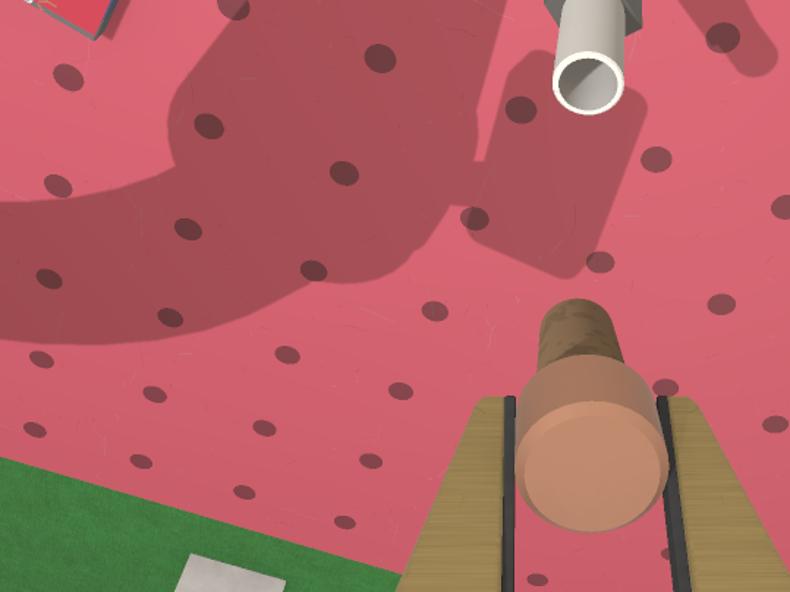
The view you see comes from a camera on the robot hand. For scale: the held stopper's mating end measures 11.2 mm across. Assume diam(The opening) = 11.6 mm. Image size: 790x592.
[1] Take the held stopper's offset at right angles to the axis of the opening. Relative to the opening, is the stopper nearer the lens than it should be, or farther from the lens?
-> Nearer
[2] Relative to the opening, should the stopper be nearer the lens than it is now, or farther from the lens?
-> Farther
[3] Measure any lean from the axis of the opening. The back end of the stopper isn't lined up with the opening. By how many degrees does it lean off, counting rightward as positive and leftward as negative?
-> +4.5°
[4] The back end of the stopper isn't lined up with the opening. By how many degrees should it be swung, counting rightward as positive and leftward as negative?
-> -4.5°
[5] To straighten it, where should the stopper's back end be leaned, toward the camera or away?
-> It should be leaned away from the camera.
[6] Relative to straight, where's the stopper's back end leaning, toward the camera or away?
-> It's leaning toward the camera.
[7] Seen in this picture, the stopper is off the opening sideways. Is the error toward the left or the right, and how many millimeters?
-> Toward the right, 0.9 mm
